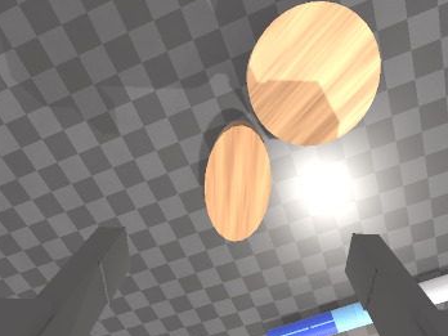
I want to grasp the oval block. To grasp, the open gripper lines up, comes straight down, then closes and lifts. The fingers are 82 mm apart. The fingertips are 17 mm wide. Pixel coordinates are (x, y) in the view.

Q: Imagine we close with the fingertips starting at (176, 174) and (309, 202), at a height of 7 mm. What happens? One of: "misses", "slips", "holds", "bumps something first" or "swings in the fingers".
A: holds
